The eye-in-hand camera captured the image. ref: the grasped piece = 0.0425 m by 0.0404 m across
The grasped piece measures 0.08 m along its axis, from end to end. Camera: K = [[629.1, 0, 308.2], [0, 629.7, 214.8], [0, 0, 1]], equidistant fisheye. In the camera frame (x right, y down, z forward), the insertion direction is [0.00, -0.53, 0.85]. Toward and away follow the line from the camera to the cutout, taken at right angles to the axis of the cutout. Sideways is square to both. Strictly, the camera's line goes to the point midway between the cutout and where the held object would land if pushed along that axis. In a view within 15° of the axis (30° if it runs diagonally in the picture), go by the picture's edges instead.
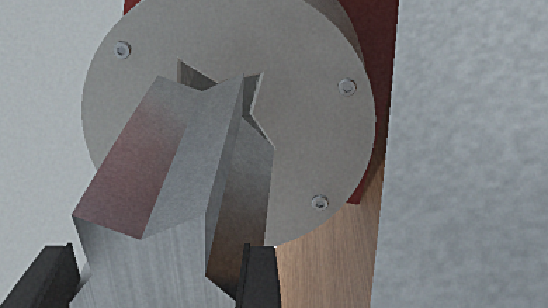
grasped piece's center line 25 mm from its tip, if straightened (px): [192, 165]
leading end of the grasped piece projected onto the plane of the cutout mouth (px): [214, 103]
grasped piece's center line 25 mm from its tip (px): [192, 165]

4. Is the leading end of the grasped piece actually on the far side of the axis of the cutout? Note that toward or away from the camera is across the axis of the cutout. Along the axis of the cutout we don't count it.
no
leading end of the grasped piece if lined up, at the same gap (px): [204, 144]
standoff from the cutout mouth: 21 mm

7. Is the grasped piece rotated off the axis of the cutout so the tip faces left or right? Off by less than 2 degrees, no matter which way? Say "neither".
neither

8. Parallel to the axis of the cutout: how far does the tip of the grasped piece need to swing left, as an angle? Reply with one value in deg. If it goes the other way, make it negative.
0
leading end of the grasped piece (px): [205, 128]
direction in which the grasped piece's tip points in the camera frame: [0.00, -0.53, 0.85]
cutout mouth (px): [213, 118]

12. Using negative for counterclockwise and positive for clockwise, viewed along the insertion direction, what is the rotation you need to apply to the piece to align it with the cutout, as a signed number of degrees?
+11°

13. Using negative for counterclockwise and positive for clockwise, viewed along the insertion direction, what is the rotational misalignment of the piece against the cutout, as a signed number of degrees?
-11°
